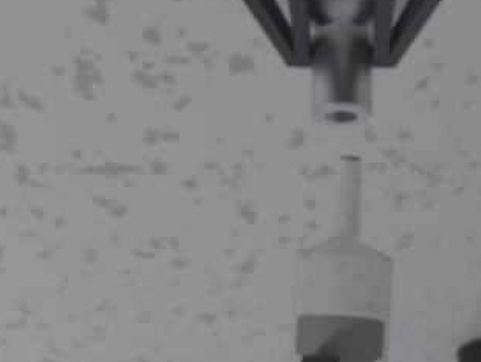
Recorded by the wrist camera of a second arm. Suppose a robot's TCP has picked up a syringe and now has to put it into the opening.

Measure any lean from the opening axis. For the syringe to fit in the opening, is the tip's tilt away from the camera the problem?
No
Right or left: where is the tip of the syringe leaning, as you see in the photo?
right
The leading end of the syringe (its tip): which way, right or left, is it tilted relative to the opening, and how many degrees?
Right, 4°
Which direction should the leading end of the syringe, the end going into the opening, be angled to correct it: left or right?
left
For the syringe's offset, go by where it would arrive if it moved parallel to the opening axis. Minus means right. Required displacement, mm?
1.5 mm
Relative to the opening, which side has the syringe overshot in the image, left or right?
Right
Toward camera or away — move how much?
8.0 mm away from the camera.
